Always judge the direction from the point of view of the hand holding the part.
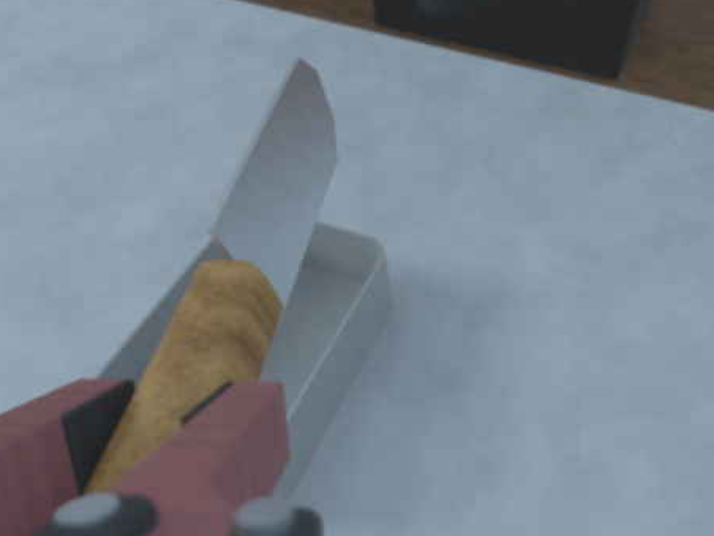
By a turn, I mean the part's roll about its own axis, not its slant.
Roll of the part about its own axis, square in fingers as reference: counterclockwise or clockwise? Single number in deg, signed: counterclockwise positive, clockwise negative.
+9
